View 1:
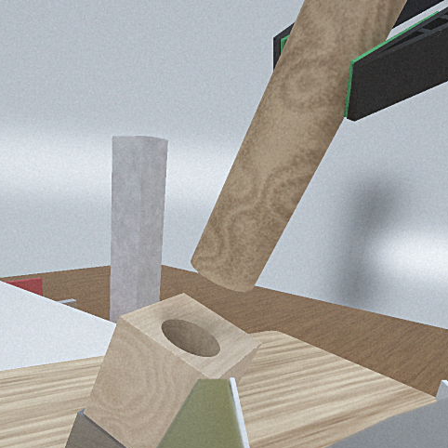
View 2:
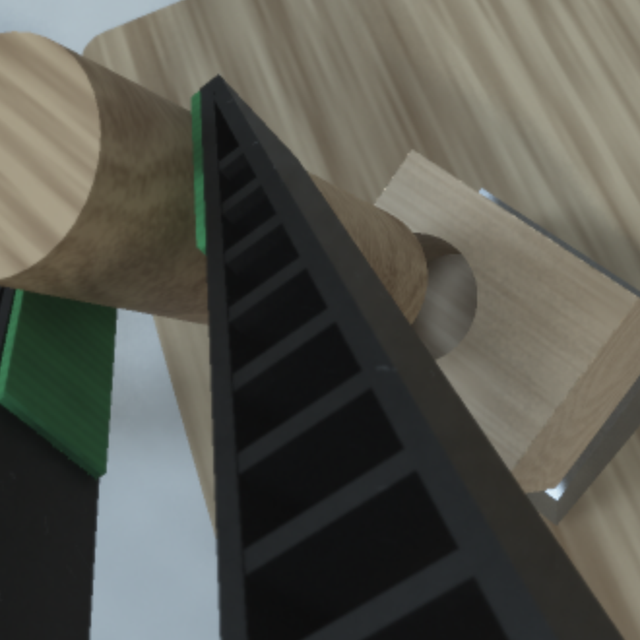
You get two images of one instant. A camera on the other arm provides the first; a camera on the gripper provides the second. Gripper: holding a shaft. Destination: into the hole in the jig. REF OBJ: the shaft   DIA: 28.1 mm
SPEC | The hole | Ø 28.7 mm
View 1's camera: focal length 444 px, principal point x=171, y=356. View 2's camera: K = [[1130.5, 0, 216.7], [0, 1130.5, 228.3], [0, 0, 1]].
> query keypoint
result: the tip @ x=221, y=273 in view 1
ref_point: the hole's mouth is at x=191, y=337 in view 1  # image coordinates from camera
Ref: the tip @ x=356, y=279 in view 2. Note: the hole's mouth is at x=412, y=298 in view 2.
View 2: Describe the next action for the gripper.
It's lined up and straight, so slide it straight in.
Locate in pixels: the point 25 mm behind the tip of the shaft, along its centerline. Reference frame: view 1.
x=249, y=216
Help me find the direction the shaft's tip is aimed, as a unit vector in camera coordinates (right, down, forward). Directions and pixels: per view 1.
[-0.37, 0.78, 0.50]
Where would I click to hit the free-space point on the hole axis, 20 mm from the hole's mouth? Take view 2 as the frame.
x=379, y=286
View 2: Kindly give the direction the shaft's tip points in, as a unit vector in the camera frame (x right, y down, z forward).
[0.48, 0.17, 0.86]
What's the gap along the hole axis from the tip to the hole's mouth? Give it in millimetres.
32 mm
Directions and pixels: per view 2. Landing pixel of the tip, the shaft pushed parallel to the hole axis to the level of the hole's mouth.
x=412, y=298
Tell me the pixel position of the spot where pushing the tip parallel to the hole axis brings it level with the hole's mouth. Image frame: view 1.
x=191, y=337
